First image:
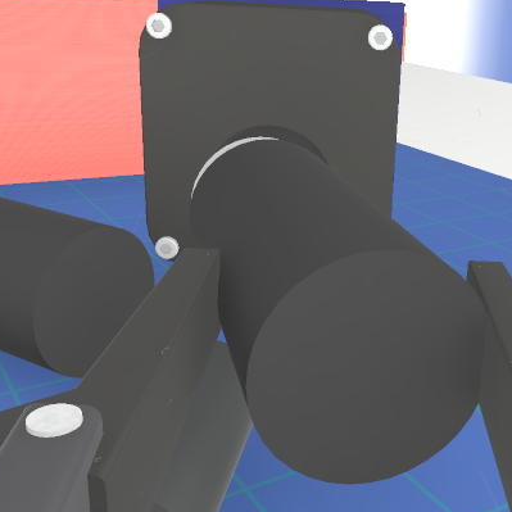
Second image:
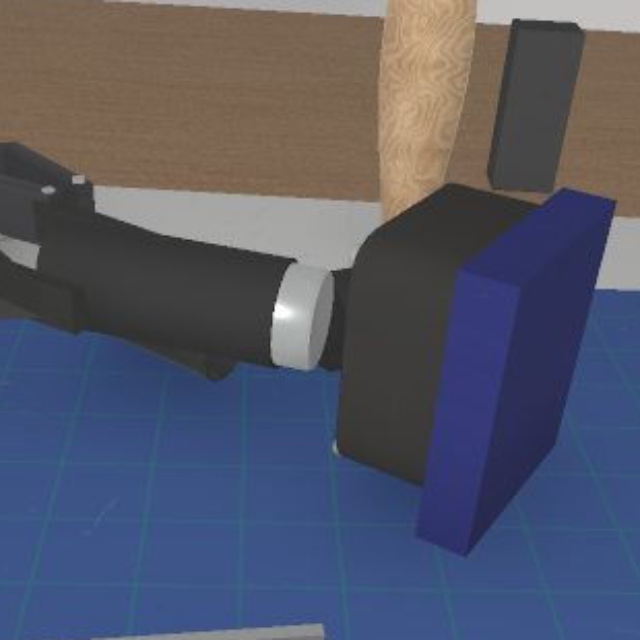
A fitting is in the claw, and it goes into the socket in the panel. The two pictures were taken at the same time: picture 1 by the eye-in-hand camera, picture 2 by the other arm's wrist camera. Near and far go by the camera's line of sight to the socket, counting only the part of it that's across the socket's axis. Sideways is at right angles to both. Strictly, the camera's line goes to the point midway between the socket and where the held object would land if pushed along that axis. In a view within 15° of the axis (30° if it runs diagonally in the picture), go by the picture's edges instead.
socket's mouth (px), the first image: (269, 189)
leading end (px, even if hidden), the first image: (258, 202)
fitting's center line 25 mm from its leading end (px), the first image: (280, 234)
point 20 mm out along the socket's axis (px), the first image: (260, 211)
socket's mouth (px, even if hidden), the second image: (392, 356)
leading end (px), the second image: (321, 321)
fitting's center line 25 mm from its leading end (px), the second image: (242, 306)
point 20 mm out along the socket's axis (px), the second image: (333, 336)
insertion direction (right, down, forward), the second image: [0.84, 0.37, -0.39]
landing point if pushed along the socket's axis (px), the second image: (393, 345)
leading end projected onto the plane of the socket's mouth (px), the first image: (270, 176)

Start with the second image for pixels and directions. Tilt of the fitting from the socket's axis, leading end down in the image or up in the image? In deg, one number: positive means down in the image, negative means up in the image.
-7

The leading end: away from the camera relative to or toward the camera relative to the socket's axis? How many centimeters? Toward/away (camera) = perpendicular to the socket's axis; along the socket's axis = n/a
0.2 cm toward

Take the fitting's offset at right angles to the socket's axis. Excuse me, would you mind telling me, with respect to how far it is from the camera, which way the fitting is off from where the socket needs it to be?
Too near the camera

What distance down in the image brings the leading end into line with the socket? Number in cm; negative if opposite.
+0.3

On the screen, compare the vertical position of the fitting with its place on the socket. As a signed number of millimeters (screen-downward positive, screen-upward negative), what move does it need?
+3 mm

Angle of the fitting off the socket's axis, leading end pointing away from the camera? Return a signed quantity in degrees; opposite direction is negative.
+15

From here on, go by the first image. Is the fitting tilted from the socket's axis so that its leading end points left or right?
left
